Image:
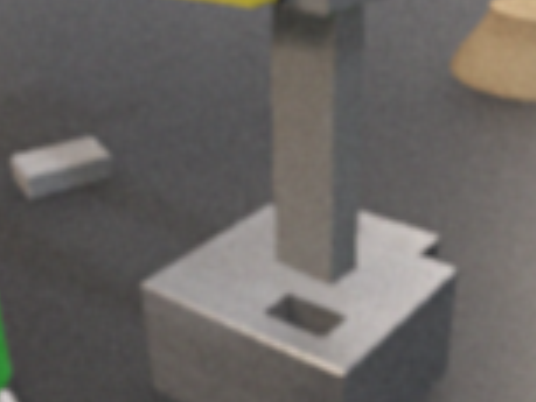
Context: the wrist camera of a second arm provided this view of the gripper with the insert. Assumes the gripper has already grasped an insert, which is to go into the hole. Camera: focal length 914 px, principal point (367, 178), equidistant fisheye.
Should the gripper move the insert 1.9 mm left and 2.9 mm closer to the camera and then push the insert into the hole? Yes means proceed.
No. Turn the insert 3.7° counterclockwise, as seen from its top. Then make that move, and push it straight in.

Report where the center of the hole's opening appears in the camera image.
(305, 315)

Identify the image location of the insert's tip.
(316, 263)

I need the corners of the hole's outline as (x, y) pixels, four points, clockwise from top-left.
(260, 313), (288, 292), (349, 316), (323, 339)

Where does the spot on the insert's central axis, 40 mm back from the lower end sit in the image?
(317, 39)

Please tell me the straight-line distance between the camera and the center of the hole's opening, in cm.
15.8 cm

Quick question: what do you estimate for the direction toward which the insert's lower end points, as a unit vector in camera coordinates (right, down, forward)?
[-0.03, 0.89, 0.46]

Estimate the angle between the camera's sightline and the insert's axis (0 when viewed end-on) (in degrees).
56.9°

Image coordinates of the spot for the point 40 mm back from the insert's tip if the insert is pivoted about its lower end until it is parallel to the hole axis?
(318, 37)

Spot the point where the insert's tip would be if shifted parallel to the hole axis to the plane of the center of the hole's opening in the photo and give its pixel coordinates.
(316, 305)

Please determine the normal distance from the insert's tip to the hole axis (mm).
3.4 mm
